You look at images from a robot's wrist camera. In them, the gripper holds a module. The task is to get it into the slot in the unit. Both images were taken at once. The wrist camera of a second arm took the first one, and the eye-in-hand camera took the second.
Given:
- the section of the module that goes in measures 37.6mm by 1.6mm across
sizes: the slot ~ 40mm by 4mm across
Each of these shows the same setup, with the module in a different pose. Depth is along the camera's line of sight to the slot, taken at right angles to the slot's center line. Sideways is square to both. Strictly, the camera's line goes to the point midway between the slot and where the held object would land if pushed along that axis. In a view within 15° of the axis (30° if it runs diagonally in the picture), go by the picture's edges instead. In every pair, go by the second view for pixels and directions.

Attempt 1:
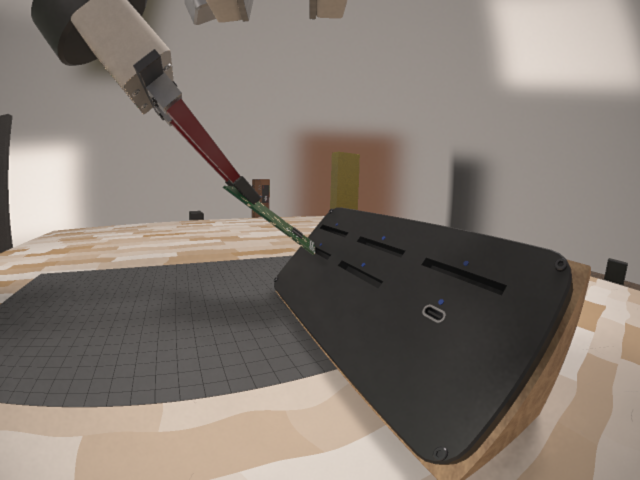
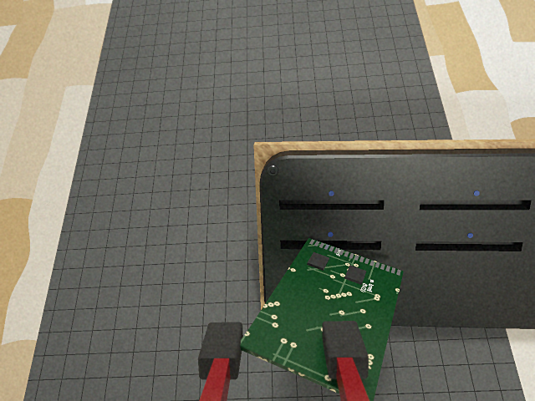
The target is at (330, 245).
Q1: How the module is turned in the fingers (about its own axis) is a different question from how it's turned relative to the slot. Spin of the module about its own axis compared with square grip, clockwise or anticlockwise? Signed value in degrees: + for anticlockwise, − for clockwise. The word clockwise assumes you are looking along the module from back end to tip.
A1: -11
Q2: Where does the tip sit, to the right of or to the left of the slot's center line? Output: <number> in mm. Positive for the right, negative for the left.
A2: 9
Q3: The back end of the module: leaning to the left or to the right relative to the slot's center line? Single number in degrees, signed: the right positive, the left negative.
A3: -18
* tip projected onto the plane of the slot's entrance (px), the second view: (352, 247)

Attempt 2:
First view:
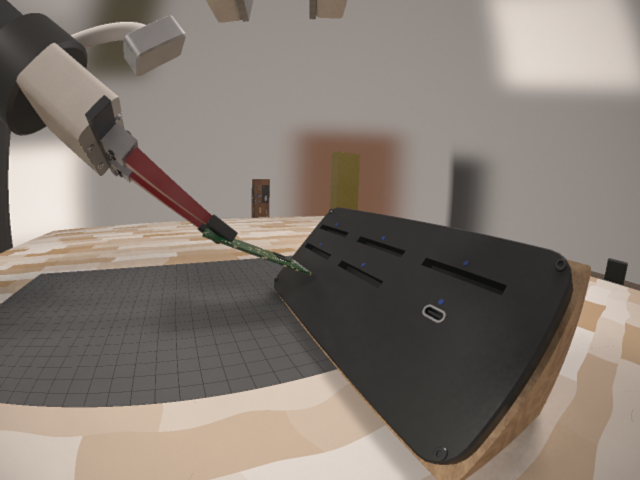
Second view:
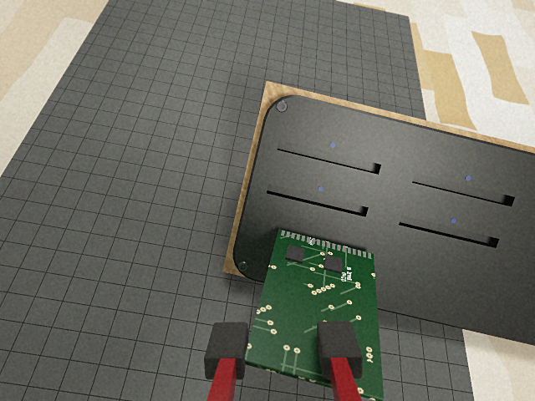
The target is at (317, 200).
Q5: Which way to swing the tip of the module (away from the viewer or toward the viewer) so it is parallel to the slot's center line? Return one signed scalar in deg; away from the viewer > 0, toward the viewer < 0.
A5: 13
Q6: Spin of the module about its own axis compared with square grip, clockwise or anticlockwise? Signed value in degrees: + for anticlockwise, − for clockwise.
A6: -13
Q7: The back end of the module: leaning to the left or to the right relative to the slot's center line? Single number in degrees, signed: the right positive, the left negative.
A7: -14
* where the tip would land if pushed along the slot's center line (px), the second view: (324, 239)

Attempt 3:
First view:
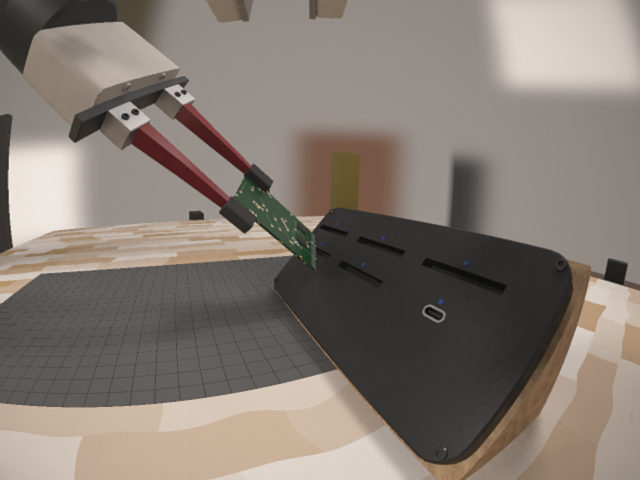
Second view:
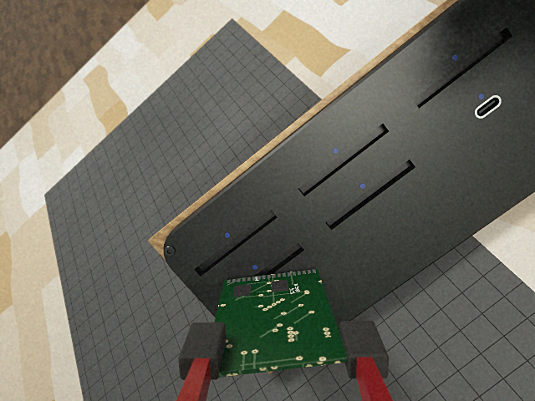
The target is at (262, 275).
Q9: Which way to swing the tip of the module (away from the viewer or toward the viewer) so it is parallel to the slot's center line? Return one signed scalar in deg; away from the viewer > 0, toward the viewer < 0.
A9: -2
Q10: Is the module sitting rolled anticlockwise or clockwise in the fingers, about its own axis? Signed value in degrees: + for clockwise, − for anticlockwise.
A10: -6
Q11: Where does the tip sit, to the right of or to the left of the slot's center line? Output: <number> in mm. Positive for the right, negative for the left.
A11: 3
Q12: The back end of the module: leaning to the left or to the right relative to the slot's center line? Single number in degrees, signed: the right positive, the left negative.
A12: 1
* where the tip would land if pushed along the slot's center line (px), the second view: (271, 274)

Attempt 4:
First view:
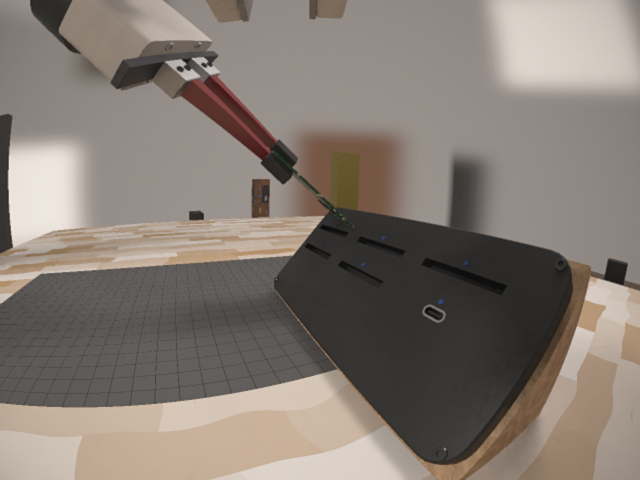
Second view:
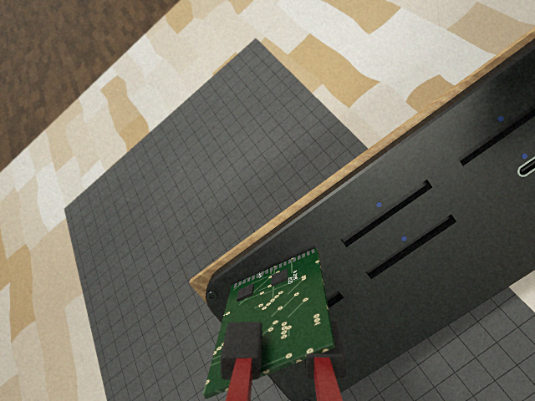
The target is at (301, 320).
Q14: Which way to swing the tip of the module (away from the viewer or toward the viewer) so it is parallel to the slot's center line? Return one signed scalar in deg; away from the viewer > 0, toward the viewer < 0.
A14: 1
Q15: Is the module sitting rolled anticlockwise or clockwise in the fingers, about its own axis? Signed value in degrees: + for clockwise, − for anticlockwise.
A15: -25
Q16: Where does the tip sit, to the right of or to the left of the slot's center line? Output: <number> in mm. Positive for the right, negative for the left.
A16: -10
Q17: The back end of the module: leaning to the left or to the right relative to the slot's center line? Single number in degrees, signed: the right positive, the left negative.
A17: -2
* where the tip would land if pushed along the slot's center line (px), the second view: (274, 267)

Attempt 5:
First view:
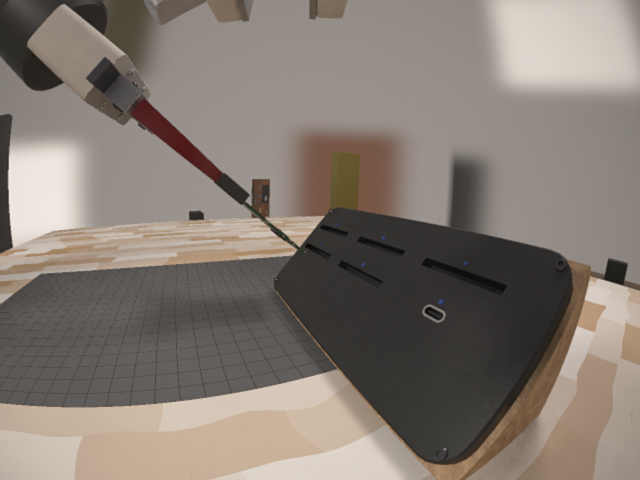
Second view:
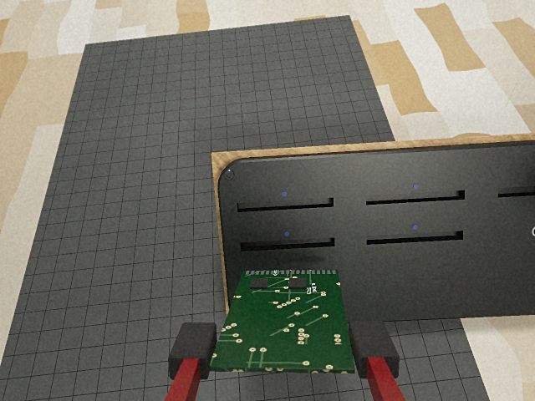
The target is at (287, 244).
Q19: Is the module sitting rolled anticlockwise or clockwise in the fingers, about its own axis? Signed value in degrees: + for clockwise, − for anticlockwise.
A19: -1
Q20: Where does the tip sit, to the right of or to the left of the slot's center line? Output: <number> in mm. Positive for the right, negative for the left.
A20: 0
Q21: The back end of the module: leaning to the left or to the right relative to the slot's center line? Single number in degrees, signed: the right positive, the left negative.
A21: -4
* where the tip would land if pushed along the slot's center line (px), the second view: (289, 260)

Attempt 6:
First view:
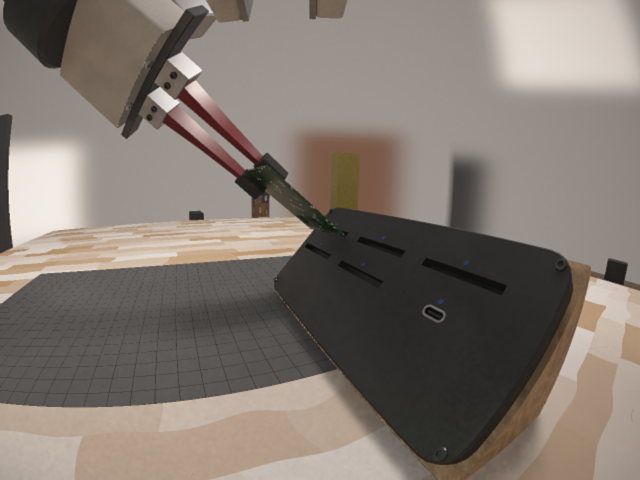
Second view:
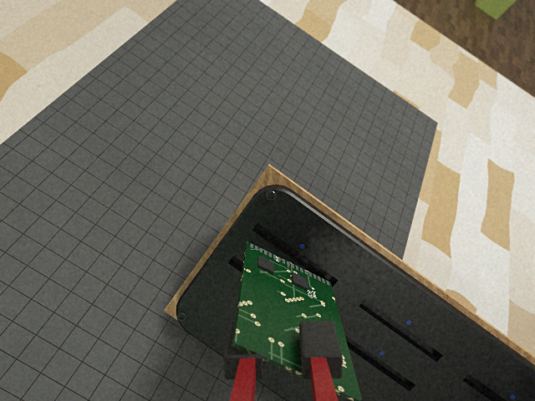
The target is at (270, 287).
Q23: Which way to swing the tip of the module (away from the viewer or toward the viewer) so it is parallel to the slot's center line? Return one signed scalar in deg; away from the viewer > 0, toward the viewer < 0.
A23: 6
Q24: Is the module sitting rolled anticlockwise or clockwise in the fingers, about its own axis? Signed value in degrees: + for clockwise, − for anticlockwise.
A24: 29
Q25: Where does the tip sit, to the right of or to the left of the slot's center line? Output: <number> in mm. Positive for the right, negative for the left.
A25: 6
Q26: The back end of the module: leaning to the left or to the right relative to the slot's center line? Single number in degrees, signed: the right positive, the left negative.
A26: 6
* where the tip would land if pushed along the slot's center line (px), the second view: (289, 261)
